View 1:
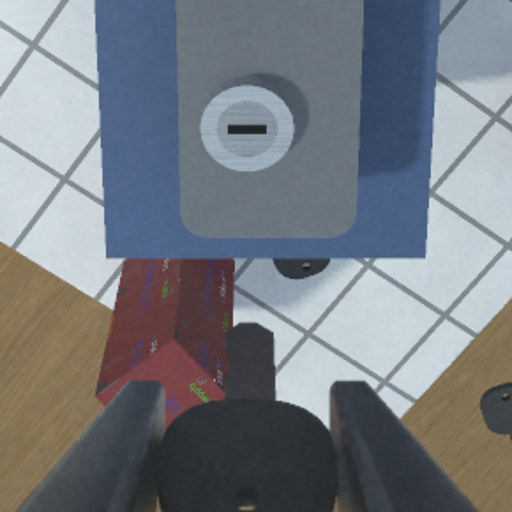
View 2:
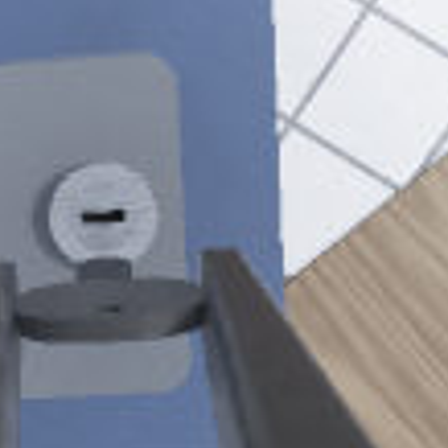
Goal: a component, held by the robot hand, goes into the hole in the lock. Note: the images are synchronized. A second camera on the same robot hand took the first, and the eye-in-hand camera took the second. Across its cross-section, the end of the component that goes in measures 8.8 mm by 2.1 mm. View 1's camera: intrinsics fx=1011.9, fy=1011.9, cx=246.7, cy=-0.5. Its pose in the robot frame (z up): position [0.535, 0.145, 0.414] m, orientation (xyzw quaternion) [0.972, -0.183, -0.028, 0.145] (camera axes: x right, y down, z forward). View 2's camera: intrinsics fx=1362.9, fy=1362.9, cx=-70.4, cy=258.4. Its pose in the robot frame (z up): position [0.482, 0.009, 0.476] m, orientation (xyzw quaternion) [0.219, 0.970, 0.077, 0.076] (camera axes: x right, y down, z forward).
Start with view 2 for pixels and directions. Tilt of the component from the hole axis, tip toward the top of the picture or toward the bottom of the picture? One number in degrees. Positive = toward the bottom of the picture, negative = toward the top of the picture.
0

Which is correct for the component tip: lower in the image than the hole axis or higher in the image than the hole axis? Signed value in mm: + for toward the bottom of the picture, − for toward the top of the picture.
-4.0

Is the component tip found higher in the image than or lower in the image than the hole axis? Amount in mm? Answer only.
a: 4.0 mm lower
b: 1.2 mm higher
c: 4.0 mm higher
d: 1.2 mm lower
c
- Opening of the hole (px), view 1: (247, 129)
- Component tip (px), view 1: (248, 327)
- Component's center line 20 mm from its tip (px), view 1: (247, 405)
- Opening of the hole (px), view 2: (103, 217)
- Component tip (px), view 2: (105, 263)
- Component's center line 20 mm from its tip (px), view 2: (107, 289)
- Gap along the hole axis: 74.2 mm
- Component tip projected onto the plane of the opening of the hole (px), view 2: (101, 198)
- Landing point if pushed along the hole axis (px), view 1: (248, 144)
